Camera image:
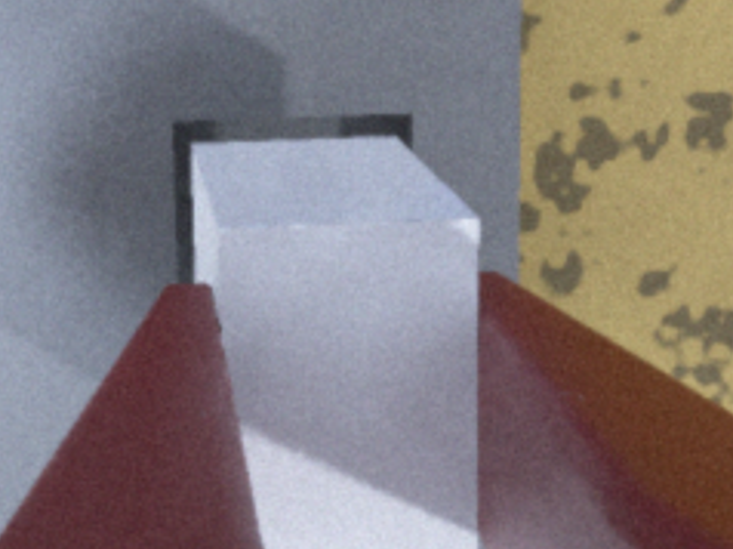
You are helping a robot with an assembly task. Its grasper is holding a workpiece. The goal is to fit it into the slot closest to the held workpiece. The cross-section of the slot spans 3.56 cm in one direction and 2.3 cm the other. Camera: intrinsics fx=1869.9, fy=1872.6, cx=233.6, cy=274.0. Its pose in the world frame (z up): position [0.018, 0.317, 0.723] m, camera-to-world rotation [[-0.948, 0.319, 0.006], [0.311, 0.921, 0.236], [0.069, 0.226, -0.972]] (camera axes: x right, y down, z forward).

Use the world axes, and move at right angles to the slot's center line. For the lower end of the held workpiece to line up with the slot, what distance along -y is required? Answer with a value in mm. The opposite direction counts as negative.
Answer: -1.9
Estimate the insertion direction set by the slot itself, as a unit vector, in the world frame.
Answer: [0.00, 0.00, -1.00]
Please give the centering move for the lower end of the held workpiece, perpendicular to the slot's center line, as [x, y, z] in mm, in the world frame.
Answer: [-0.4, 1.9, 0.0]
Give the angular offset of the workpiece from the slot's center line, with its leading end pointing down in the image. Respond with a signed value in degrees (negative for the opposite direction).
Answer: 0
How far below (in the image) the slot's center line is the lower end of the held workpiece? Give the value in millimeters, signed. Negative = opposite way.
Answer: -1.7
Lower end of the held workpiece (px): (297, 307)
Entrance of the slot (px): (296, 298)
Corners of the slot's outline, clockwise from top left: (172, 121), (412, 113), (413, 465), (184, 476)
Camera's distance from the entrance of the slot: 18.3 cm
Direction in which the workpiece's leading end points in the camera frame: [-0.07, -0.23, 0.97]
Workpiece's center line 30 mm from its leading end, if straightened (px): (337, 401)
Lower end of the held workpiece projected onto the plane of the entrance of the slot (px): (286, 281)
